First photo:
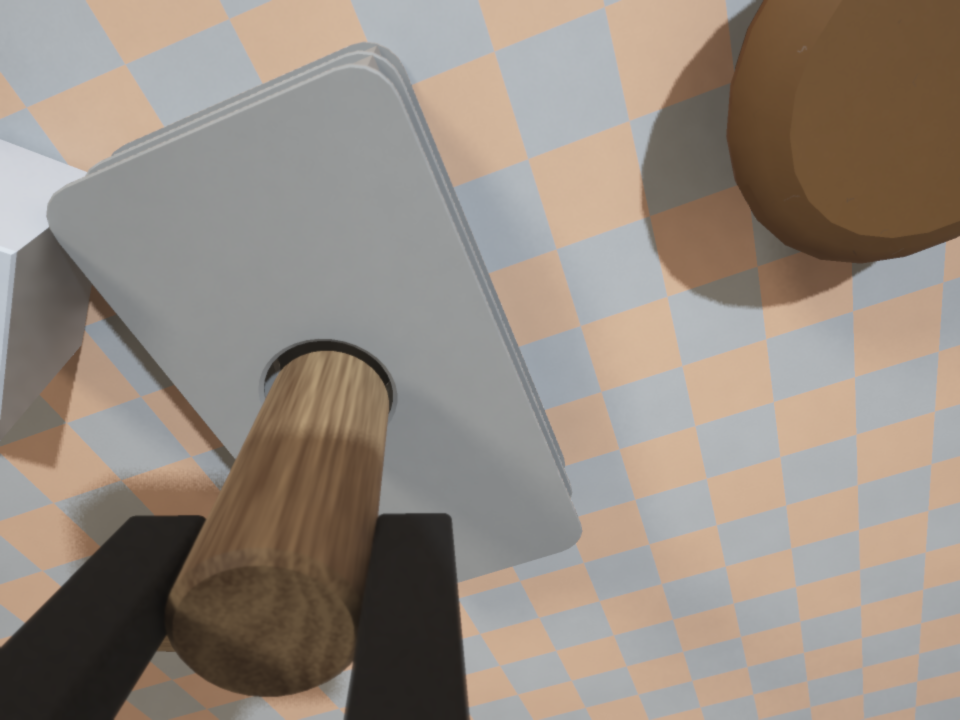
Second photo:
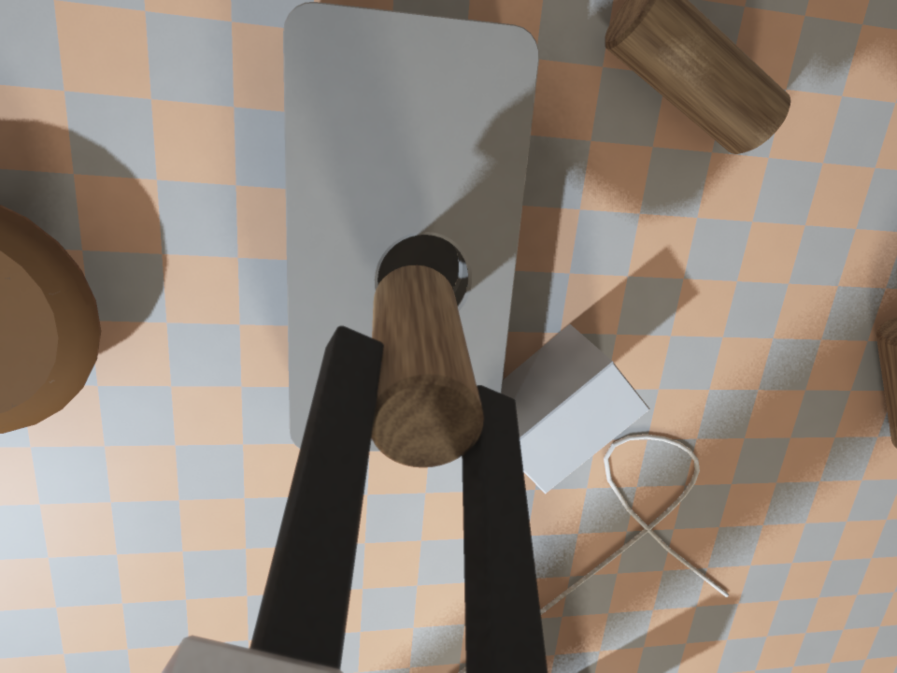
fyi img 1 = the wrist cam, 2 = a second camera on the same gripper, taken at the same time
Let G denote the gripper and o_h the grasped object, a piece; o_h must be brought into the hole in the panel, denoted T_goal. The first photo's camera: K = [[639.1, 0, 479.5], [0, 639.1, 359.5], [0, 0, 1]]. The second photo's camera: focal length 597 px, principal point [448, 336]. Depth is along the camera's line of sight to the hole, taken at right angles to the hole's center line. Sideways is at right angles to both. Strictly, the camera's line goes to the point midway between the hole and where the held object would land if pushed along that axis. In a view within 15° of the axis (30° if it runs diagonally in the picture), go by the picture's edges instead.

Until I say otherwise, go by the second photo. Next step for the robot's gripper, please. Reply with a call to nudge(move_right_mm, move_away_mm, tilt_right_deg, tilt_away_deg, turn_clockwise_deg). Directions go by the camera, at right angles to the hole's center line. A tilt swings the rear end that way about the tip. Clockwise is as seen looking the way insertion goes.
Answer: nudge(5.7, -1.8, 8, -6, 0)
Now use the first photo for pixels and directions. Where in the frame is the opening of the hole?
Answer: [328, 396]
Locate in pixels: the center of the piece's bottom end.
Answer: [331, 401]
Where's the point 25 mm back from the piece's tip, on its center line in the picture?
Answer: [313, 463]
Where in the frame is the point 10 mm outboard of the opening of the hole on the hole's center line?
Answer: [323, 423]
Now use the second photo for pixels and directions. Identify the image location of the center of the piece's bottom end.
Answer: [414, 301]
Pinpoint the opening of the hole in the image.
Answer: [424, 281]
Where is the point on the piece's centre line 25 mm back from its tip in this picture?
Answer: [418, 339]
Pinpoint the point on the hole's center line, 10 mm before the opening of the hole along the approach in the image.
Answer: [428, 289]
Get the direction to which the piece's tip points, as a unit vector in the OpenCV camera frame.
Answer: [-0.09, -0.48, 0.87]
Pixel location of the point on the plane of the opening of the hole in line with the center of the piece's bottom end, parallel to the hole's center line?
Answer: [410, 293]
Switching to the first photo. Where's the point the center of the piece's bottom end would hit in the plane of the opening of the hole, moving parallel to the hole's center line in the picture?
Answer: [336, 377]
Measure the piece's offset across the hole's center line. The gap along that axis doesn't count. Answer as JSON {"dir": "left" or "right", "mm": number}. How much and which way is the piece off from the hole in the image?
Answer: {"dir": "right", "mm": 0.7}
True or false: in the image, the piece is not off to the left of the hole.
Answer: True
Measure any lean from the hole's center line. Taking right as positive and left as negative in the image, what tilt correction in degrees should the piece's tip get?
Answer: -2°
